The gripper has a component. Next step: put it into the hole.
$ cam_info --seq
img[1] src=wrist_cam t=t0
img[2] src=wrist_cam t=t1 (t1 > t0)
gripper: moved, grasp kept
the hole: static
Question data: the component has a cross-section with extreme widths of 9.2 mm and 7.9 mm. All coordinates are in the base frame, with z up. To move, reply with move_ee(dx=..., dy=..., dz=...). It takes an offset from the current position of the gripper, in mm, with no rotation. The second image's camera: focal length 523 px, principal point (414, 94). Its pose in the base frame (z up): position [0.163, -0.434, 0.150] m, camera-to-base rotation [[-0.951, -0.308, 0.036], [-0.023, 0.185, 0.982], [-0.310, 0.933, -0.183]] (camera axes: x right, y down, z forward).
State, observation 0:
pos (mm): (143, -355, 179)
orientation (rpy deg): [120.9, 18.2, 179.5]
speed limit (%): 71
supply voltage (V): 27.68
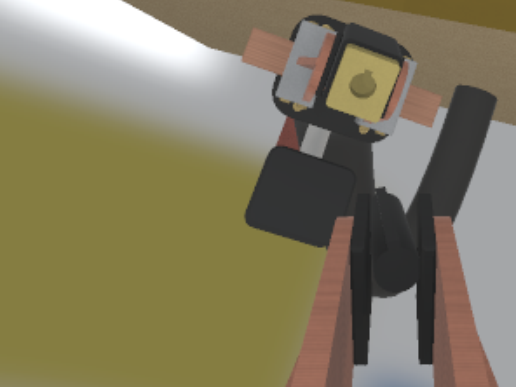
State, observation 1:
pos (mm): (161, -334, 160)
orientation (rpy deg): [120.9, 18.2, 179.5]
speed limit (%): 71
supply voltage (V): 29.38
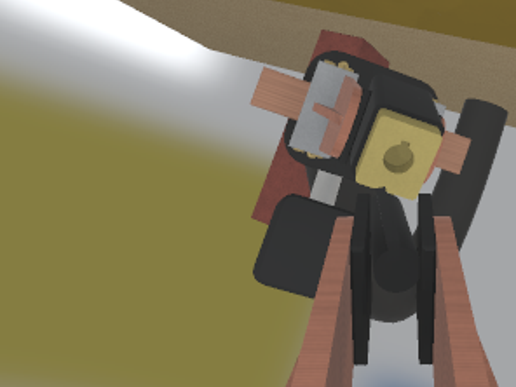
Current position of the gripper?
(161, -334, 160)
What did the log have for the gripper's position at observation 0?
(143, -355, 179)
